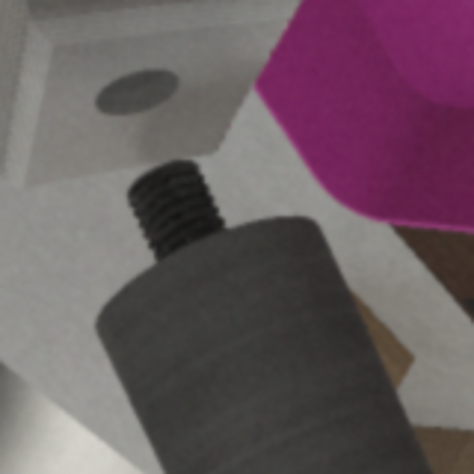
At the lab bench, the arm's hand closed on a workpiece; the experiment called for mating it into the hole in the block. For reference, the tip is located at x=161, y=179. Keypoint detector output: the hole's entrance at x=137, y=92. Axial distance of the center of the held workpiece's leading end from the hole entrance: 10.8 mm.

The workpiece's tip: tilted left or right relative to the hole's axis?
Left

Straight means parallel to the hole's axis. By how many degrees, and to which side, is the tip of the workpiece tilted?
7° to the left

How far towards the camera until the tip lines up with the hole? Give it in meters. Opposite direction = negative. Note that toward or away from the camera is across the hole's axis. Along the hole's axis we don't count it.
+0.004

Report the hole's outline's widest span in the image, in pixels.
88

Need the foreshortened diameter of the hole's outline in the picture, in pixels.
40

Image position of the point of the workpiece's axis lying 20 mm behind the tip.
x=226, y=317

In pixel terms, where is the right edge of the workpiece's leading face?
x=196, y=164

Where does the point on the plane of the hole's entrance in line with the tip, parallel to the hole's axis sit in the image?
x=139, y=107
